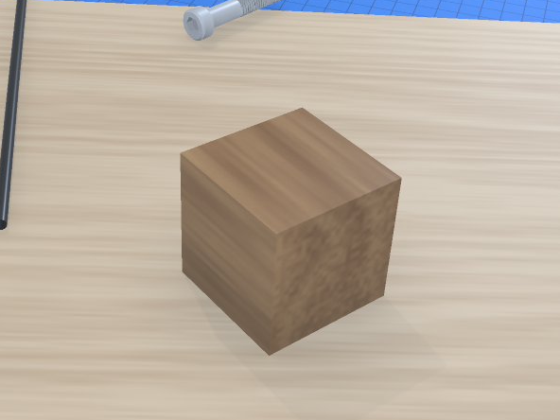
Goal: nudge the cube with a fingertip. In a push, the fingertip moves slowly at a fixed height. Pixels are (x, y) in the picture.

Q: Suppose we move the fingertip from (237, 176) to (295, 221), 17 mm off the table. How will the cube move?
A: It slides, and turns clockwise by about 10° (seen from above).

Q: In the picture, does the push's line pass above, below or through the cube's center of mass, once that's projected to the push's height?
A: Above it

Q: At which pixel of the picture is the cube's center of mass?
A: (286, 227)

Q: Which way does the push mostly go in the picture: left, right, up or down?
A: right
